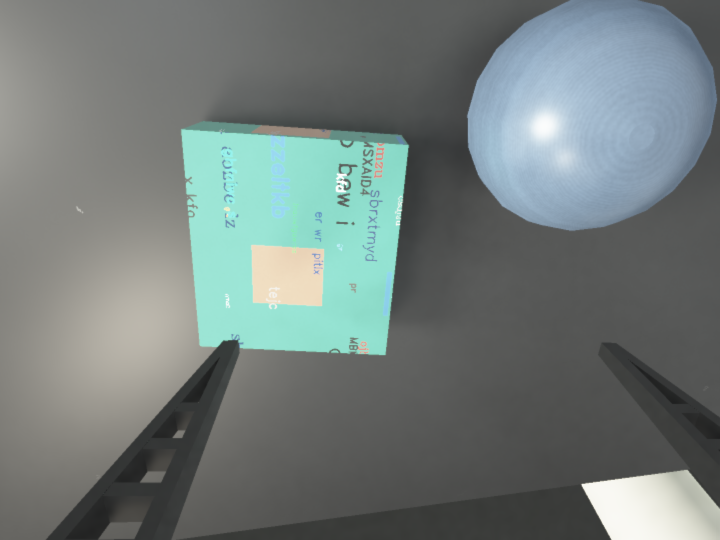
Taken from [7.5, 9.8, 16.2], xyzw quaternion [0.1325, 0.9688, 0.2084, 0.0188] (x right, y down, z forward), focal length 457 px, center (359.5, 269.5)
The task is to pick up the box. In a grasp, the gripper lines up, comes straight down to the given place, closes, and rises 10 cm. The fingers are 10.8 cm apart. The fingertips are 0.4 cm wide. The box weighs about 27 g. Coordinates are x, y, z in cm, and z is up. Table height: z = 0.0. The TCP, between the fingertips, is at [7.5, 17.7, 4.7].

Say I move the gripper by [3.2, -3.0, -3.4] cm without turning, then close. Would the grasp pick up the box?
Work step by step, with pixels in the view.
Open fingertips: [142, 241] and [454, 245]
Their height above the table: 1.3 cm
Way in: clear.
The fingers overlap it by 0.9 cm from their tips.
Width at the pads: 6.6 cm
Once gripped, the pads press on it head-on.
Weight: about 27 g
Center of mass: [298, 243], 0.1 cm horizontally from the middle of where it's gripped
The pads can hold that.
Answer: Yes.

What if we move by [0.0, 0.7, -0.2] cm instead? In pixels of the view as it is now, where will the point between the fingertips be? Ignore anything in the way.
[425, 362]

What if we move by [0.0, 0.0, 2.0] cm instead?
[432, 390]

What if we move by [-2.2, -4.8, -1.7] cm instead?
[451, 161]

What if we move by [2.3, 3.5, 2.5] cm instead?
[381, 517]

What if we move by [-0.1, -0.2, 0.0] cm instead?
[422, 342]

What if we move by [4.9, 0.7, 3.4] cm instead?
[253, 495]
